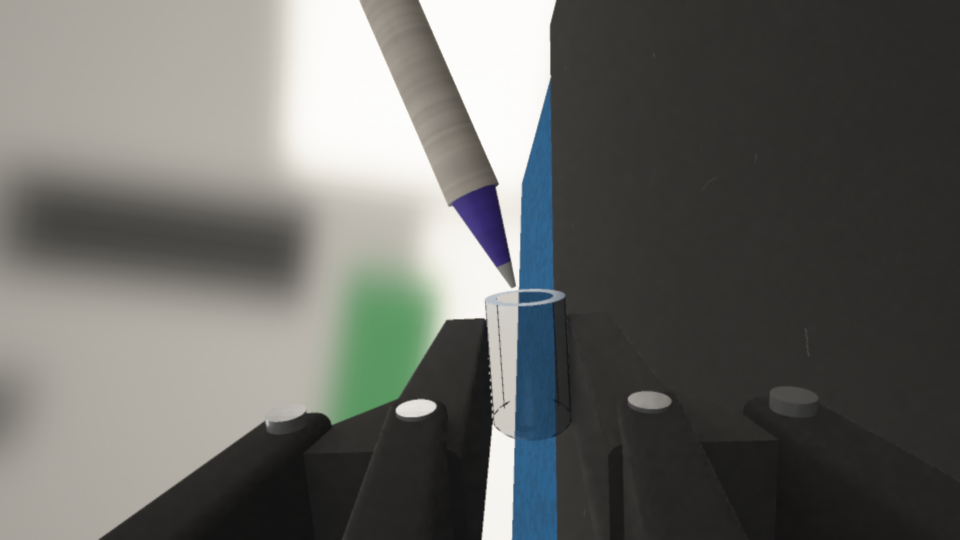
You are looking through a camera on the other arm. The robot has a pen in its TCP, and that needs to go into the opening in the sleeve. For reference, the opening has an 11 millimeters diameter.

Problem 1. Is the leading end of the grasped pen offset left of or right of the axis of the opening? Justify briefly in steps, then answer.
Leading end at x=513, y=287, opening at x=524, y=297
Gap along the axis ≈ 4.0 mm
Pushed straight in, it lands at x=515, y=310
Its miss has a component of 10.0 px left
Scale that way ≈ 5.48 px/mm
Offset = 10.0 / 5.48 = 1.8 mm
Answer: Left

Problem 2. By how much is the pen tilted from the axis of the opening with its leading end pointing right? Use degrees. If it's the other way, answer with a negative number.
+20

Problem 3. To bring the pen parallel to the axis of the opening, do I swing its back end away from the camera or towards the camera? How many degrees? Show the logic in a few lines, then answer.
If it were straight, the pen would be seen about 79° from end-on
It's seen about 88° from end-on
Its back end leans 88 - 79 = 9° away from the camera, so its leading end points towards the camera
Answer: 9° towards

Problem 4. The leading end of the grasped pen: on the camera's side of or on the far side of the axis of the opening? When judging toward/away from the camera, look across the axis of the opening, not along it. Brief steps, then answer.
Leading end at x=513, y=287, opening at x=524, y=297
Gap along the axis ≈ 4.0 mm
Pushed straight in, it lands at x=515, y=310
Its miss has a component of 12.6 px towards the camera
Scale that way ≈ 1.16 px/mm
Offset = 12.6 / 1.16 = 10.9 mm
Answer: Camera's side
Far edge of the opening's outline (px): x=524, y=291
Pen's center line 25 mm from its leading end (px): x=456, y=155
